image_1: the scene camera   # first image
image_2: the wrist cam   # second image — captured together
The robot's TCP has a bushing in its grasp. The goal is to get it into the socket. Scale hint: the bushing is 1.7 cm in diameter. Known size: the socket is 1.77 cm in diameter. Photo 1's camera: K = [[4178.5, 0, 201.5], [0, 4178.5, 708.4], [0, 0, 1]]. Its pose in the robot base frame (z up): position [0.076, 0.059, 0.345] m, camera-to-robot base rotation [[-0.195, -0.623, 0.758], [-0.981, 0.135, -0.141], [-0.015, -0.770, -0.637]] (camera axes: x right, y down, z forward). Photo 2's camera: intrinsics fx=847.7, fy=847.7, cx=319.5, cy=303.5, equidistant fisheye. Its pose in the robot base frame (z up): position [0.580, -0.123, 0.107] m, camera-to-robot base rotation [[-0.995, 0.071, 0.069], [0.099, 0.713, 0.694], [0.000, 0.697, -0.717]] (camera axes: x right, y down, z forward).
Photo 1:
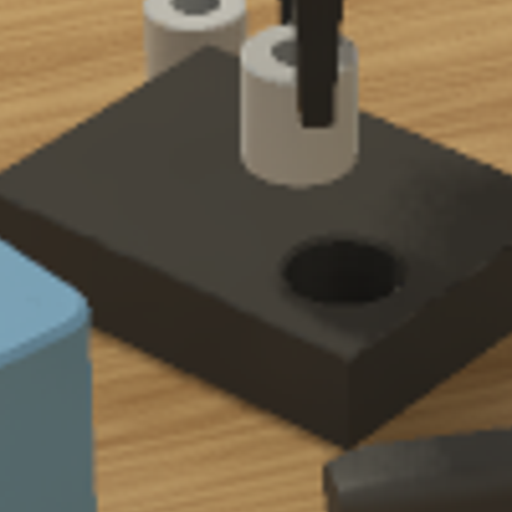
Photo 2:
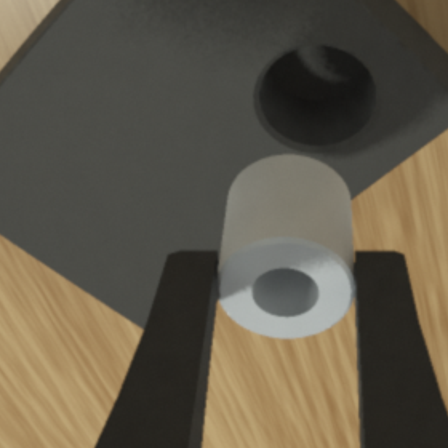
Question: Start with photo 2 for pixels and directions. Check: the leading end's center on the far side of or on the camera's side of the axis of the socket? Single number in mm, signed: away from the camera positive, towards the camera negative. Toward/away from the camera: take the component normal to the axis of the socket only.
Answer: 6

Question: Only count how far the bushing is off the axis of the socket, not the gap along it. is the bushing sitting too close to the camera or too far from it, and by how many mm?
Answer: too far from the camera, 6 mm

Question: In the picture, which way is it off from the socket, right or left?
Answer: left

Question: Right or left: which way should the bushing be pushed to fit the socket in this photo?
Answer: It should be pushed to the right.

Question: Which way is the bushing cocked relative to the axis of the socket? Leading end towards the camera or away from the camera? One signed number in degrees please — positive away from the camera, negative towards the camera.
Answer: 0
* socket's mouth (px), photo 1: (343, 268)
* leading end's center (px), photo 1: (299, 154)
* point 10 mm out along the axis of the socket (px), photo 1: (343, 212)
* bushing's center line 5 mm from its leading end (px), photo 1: (299, 125)
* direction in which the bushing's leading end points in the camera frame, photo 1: [0.01, 0.77, 0.64]
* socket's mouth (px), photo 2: (317, 100)
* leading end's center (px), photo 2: (289, 205)
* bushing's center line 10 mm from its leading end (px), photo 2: (287, 253)
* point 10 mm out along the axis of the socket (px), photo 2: (317, 136)
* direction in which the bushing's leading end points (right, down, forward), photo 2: [0.00, -0.70, 0.72]
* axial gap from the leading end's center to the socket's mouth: 18 mm
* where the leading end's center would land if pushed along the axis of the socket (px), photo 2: (292, 134)
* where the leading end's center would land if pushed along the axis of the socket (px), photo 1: (299, 257)
